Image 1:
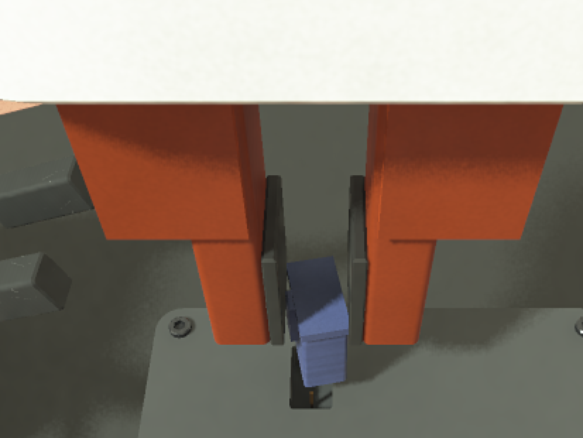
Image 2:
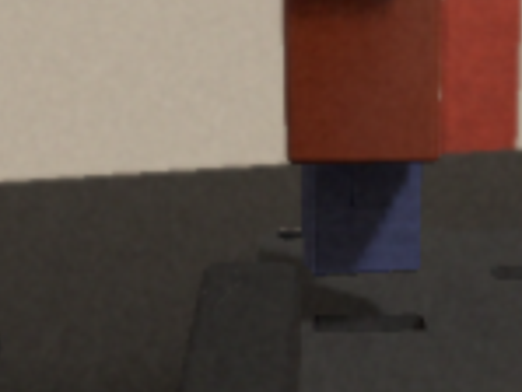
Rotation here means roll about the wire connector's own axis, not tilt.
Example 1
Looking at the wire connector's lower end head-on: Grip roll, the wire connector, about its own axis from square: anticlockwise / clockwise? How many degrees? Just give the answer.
clockwise, 11°
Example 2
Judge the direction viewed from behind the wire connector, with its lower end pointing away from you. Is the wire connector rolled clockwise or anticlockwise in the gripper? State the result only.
anticlockwise
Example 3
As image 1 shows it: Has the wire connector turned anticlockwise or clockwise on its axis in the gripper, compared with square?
anticlockwise
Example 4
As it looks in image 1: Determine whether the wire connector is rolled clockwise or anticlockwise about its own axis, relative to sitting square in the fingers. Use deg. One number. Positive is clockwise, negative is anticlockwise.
-11
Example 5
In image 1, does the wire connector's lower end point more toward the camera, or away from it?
away
